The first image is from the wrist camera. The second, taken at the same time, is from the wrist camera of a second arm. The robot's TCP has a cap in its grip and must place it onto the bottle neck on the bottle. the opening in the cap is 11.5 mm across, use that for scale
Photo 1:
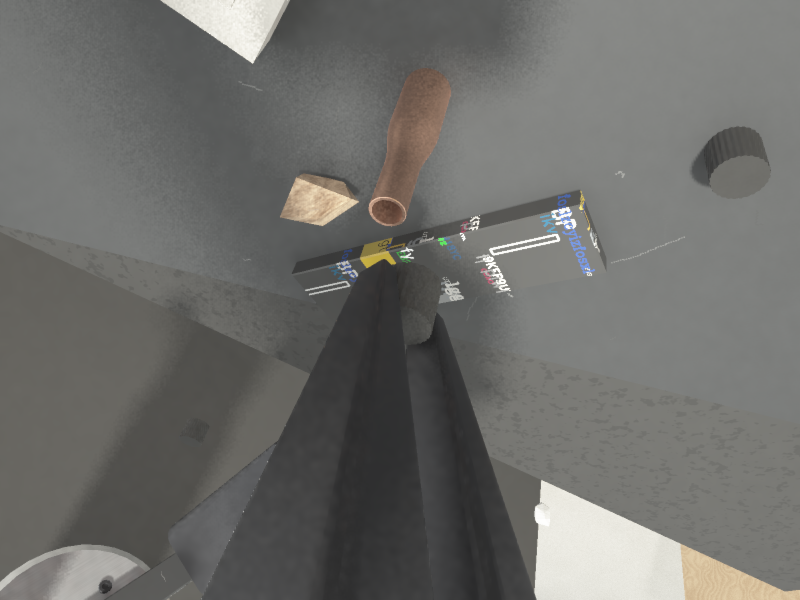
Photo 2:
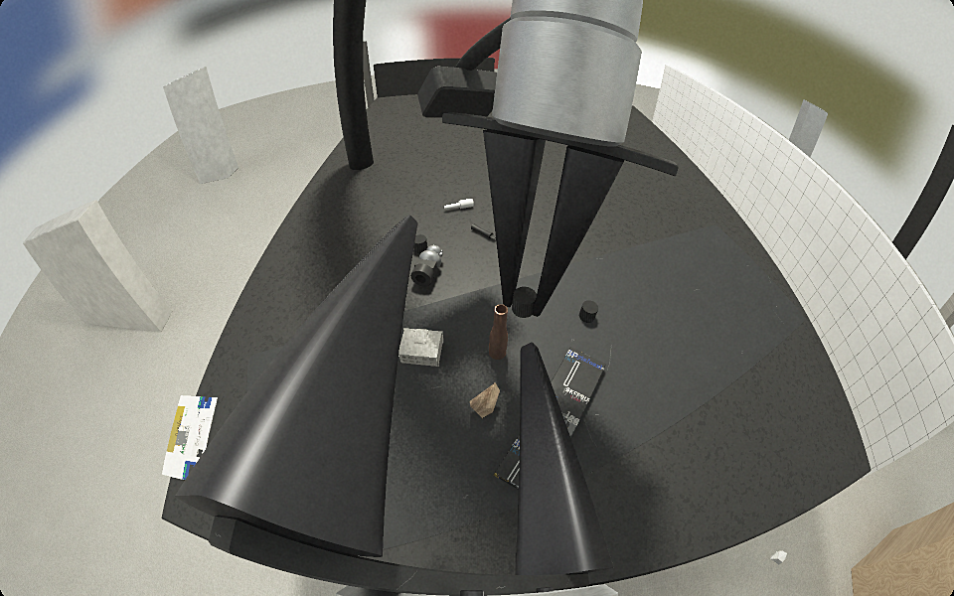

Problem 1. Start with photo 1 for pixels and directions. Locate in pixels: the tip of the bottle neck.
(387, 212)
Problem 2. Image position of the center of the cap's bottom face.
(412, 282)
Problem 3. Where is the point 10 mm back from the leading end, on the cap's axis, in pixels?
(404, 311)
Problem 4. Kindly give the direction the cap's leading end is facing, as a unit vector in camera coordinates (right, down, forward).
[0.21, -0.75, 0.62]
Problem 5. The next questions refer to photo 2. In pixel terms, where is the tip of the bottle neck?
(501, 309)
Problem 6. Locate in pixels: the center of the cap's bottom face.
(523, 309)
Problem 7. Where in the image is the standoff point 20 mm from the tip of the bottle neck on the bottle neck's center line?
(502, 290)
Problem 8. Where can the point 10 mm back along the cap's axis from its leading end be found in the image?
(524, 299)
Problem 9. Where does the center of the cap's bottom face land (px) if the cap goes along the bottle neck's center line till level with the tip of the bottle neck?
(521, 318)
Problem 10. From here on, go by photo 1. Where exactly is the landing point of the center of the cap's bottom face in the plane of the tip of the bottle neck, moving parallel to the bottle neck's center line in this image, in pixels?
(419, 255)
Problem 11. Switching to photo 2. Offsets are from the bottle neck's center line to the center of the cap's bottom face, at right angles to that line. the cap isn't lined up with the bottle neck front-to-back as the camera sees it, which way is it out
forward, toward the camera
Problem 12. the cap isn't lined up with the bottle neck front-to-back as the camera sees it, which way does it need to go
back, away from the camera
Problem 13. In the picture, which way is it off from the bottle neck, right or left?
right
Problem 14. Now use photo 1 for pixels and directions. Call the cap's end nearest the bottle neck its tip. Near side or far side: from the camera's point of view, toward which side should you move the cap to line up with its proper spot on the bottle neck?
Near side
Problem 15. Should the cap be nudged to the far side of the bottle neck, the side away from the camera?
No
